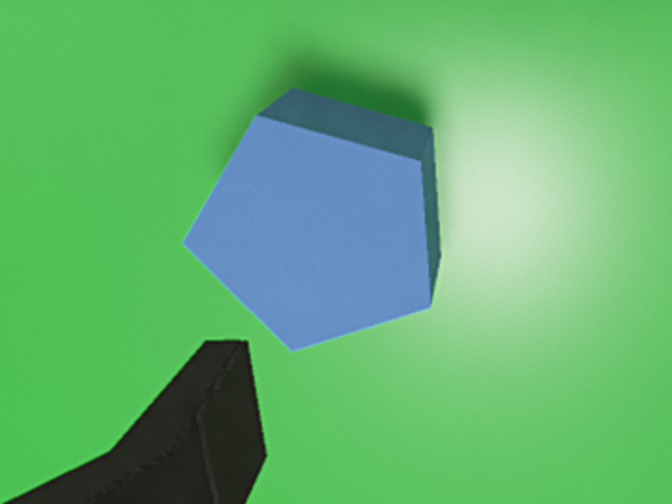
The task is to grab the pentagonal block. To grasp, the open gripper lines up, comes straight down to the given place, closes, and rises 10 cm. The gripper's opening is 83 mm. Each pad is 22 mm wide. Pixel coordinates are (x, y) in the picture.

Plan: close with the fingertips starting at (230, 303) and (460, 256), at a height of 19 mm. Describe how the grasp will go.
It's held firmly, and lifts cleanly.
